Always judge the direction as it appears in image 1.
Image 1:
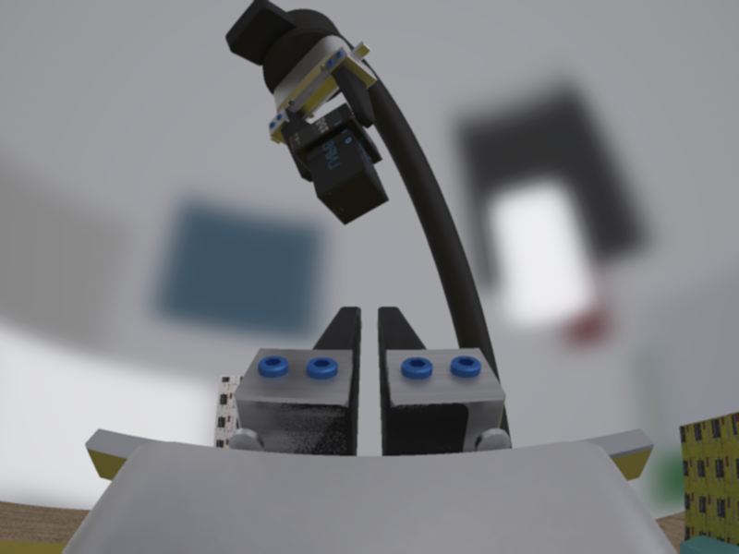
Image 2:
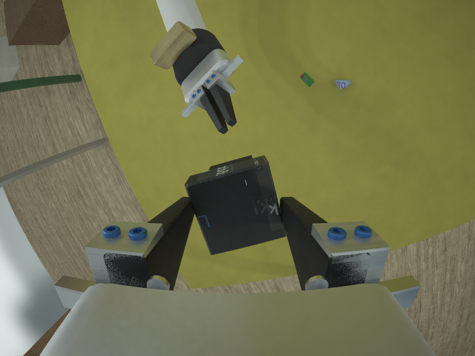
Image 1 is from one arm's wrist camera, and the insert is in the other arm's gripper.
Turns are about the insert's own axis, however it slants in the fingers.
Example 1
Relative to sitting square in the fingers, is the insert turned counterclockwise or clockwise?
Clockwise
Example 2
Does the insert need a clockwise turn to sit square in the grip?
No
